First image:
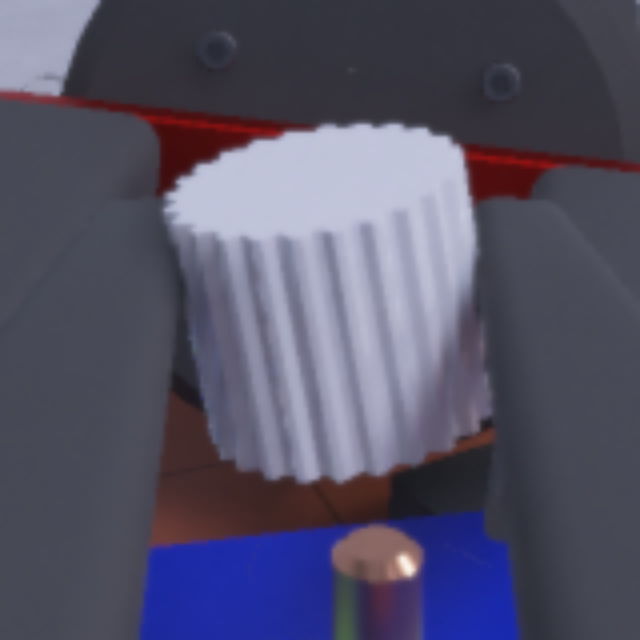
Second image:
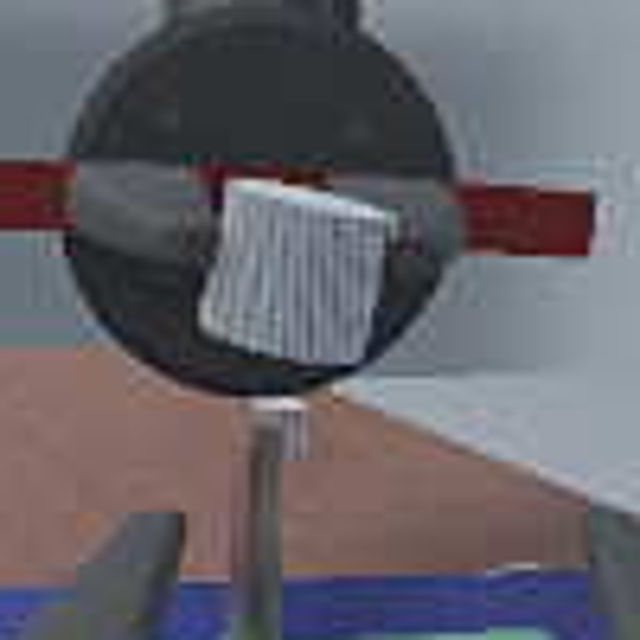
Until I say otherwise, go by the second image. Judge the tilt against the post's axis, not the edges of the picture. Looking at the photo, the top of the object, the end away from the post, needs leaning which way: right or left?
left

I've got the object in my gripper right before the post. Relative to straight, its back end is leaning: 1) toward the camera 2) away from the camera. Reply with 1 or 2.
1

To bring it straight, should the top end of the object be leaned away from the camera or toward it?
Lean it 3 degrees away from the camera.

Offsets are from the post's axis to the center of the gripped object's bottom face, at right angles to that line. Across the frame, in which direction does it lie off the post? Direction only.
right

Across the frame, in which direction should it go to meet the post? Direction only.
left
